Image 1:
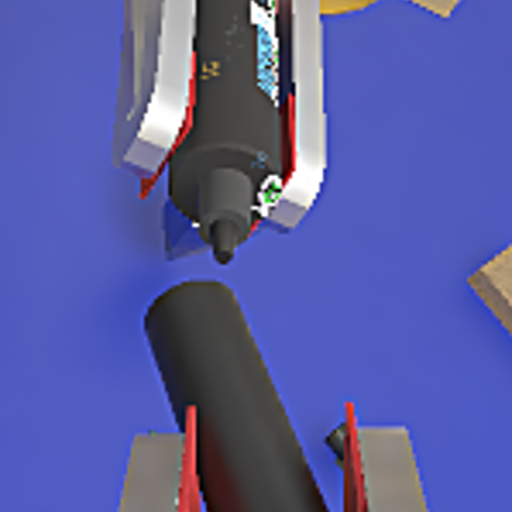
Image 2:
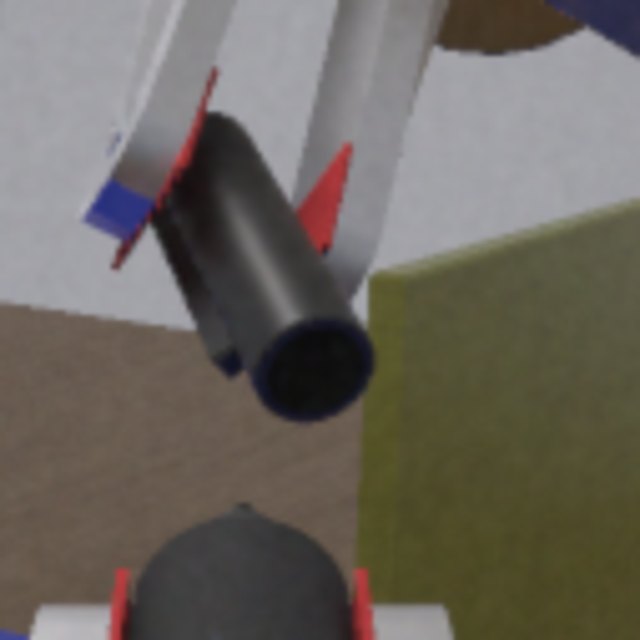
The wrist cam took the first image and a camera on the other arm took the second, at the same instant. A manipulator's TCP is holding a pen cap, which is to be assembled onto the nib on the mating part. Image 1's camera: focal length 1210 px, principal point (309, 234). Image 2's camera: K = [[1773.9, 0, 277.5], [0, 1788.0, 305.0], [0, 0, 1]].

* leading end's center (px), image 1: (190, 314)
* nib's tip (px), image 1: (223, 257)
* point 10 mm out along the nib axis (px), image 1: (222, 314)
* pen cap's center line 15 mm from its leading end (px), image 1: (228, 412)
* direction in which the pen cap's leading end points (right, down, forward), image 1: [-0.33, -0.63, 0.70]
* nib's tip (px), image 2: (242, 515)
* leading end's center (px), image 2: (316, 371)
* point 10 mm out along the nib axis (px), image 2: (242, 456)
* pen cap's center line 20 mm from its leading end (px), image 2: (256, 258)
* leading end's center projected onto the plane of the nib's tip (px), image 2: (324, 462)
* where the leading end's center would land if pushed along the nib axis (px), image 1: (195, 215)
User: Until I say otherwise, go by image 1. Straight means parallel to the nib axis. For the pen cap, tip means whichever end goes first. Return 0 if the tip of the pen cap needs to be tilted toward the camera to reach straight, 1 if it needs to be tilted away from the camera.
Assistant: 0
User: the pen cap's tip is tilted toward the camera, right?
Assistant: no
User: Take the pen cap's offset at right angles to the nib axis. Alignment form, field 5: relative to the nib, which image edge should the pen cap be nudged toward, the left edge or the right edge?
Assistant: Right edge
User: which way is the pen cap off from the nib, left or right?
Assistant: left
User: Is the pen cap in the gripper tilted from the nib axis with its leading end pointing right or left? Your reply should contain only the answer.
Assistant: left
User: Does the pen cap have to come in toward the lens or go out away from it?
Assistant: out
